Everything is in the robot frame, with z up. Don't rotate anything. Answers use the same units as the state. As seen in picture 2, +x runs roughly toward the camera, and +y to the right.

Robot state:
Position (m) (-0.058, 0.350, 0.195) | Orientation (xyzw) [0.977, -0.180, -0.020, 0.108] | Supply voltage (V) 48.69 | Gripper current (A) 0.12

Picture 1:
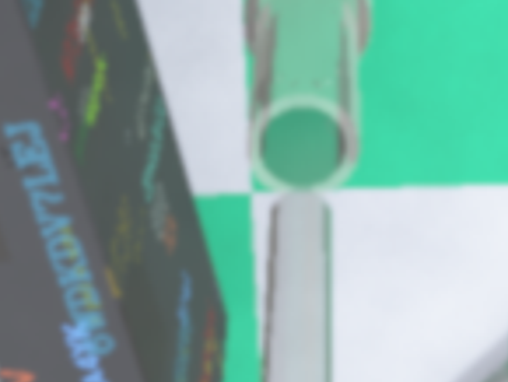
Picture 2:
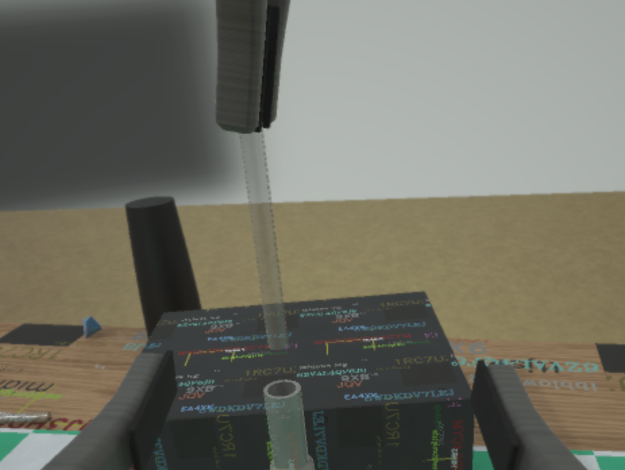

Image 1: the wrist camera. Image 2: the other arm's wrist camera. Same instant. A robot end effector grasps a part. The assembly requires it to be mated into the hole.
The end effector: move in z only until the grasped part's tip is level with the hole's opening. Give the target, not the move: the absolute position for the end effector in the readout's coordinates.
(-0.058, 0.350, 0.178)
